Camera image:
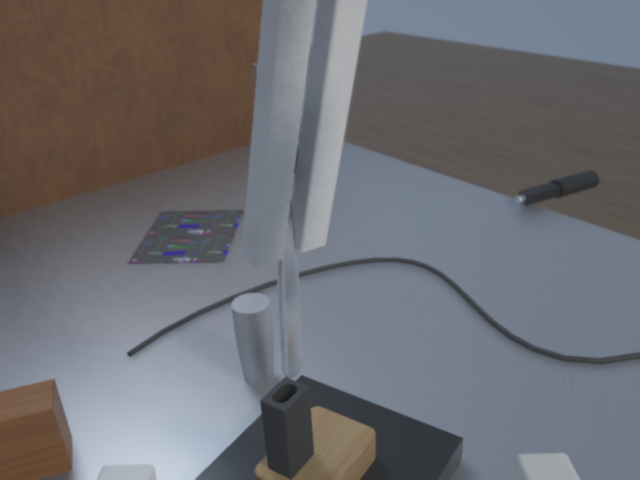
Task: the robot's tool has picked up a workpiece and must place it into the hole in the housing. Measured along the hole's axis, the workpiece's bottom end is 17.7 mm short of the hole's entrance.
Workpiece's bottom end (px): (292, 375)
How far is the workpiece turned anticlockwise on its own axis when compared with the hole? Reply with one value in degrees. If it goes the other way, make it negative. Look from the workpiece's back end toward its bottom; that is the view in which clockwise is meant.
-19
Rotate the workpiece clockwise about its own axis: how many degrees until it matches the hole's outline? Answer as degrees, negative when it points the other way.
-19
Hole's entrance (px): (284, 393)
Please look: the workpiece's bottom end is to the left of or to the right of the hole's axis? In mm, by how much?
3.5 mm right
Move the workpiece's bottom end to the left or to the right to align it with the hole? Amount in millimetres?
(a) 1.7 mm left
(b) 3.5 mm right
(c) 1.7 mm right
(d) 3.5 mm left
d
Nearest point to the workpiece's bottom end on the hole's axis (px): (281, 359)
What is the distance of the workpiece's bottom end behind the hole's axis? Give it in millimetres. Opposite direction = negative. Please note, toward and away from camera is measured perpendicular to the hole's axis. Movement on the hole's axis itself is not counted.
-11.2
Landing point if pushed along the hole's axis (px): (295, 410)
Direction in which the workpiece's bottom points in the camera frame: [0.01, 0.90, 0.43]
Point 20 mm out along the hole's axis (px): (281, 355)
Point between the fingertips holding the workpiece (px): (284, 249)
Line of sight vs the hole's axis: 50°
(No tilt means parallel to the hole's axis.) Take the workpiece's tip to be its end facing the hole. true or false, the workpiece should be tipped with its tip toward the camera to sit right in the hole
false
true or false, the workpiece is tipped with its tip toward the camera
true
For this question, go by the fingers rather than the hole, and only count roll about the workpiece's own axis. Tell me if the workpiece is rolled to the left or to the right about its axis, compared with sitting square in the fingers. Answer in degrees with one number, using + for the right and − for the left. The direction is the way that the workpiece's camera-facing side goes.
0
